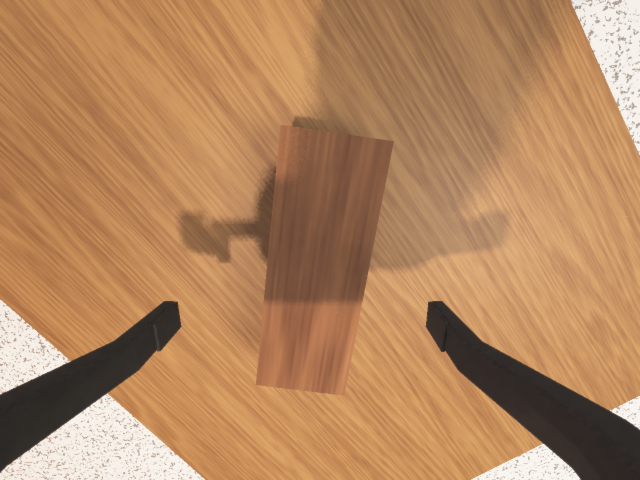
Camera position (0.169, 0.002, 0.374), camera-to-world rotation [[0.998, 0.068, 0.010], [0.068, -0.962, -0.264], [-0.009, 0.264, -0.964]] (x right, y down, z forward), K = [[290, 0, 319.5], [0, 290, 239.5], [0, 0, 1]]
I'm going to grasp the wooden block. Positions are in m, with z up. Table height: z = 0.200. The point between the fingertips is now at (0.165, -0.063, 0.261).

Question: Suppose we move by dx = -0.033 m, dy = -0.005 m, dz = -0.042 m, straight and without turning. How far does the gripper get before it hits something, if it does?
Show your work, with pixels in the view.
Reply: Path of the gripper's tip: (302, 314) to (250, 281)
Height above the table: 0.061 m to 0.019 m
After 0.037 m, a finger hits the wooden block at (366, 281).
Answer: About 0.037 m

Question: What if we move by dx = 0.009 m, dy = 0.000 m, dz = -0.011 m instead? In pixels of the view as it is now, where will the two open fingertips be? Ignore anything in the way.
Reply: (210, 303) and (437, 303)

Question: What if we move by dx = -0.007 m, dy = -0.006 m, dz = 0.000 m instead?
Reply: (164, 324) and (408, 324)

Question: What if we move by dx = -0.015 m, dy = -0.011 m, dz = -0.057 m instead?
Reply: (200, 282) and (369, 282)

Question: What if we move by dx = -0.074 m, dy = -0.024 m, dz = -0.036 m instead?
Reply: (83, 310) and (269, 310)

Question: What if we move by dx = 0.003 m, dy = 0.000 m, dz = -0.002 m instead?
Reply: (189, 312) and (432, 312)

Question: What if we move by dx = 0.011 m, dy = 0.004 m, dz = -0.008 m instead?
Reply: (211, 298) and (446, 298)
